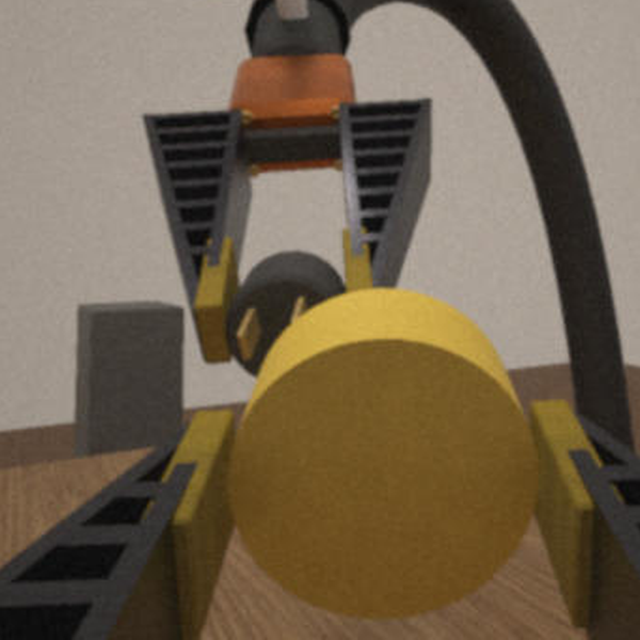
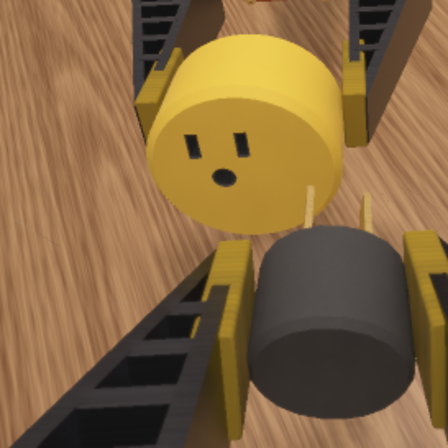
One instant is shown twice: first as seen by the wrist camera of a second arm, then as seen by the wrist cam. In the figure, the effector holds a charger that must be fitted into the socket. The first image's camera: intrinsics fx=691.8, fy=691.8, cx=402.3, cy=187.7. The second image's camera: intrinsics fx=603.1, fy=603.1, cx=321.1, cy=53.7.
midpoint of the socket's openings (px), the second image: (220, 161)
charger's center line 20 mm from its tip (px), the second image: (332, 286)
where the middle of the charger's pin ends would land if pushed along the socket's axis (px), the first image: (263, 398)
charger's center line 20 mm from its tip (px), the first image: (286, 326)
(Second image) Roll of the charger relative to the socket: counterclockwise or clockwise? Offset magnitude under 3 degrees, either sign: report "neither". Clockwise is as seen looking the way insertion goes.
clockwise
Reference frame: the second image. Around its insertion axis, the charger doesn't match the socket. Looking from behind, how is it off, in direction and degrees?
Clockwise by 12°
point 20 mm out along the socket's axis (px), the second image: (205, 219)
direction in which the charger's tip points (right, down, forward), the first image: [0.04, 0.20, -0.98]
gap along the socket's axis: 17.9 mm
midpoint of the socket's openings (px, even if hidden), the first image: (409, 387)
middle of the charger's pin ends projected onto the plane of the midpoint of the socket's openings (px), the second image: (335, 161)
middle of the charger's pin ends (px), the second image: (334, 214)
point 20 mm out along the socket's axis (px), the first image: (405, 347)
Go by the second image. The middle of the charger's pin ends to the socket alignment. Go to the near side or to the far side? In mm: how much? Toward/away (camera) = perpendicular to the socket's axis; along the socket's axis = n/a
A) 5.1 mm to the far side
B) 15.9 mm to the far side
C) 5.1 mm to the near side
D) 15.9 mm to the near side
A
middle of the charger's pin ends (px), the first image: (276, 361)
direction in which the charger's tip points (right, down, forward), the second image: [0.04, -0.52, 0.85]
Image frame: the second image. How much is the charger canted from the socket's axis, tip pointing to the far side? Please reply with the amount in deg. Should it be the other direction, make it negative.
1
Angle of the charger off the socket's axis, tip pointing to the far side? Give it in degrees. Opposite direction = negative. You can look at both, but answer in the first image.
1
